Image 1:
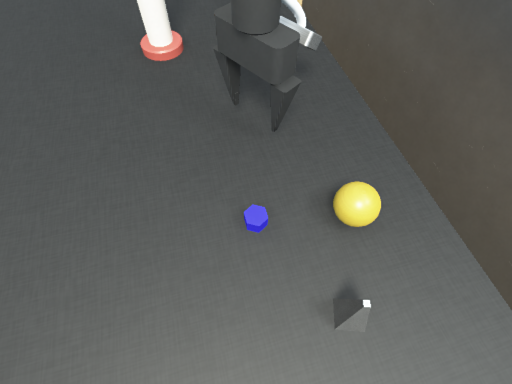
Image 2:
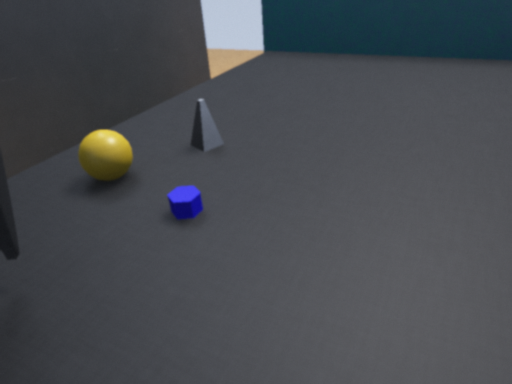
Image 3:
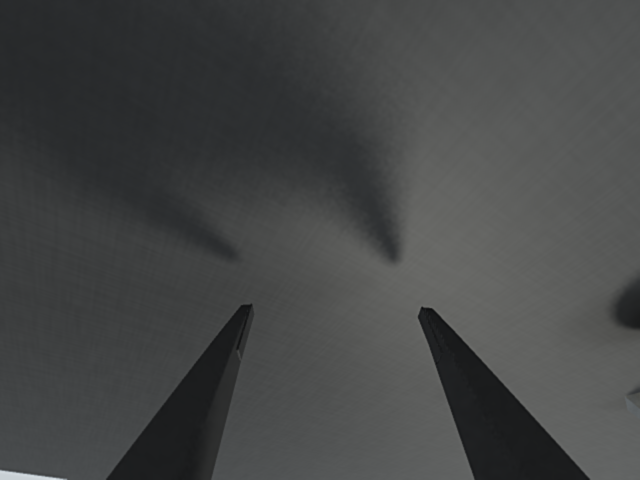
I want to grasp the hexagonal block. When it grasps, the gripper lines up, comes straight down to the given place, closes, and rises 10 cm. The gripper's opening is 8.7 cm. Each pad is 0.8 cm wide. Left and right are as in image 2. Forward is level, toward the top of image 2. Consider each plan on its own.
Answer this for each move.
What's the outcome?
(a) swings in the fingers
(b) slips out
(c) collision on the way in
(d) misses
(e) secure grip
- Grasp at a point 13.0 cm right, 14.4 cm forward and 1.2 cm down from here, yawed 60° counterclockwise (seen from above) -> e
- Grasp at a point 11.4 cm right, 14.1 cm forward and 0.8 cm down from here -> b
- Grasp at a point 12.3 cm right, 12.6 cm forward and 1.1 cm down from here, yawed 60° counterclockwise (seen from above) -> b
